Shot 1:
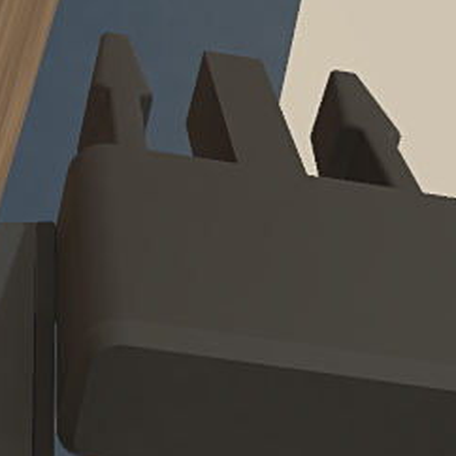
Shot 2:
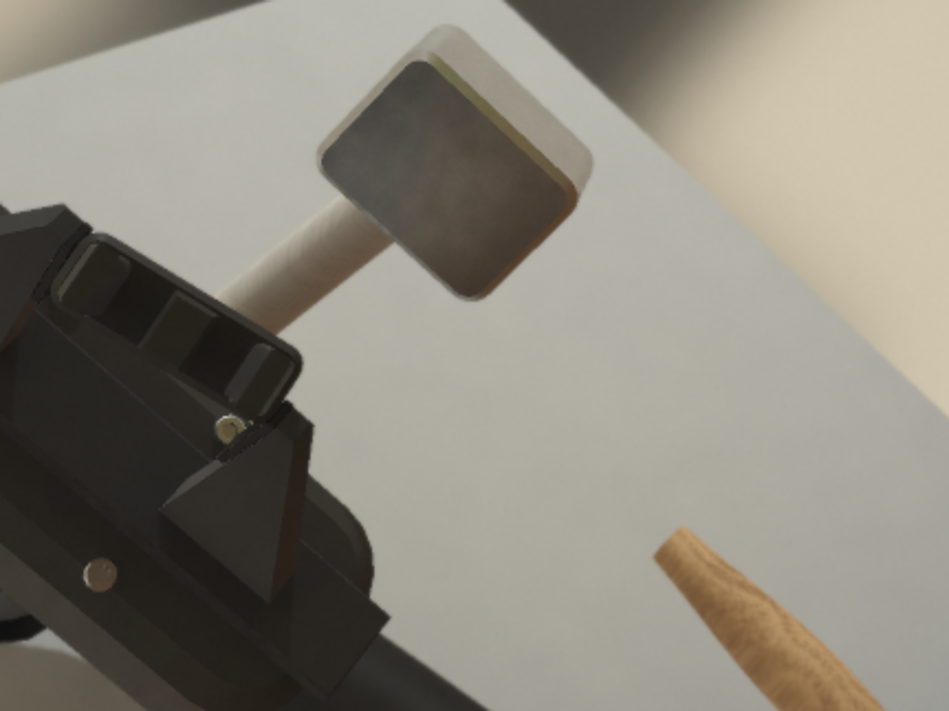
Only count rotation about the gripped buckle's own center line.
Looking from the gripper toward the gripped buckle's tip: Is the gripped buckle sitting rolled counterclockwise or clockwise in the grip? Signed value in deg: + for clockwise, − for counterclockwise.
10.1
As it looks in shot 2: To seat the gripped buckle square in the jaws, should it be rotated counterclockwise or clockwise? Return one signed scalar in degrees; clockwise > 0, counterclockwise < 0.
10.1
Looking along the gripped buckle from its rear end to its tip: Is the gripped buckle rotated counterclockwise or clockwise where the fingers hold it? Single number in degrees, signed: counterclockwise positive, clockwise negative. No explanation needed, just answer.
-10.1
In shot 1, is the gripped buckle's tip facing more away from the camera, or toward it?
Away
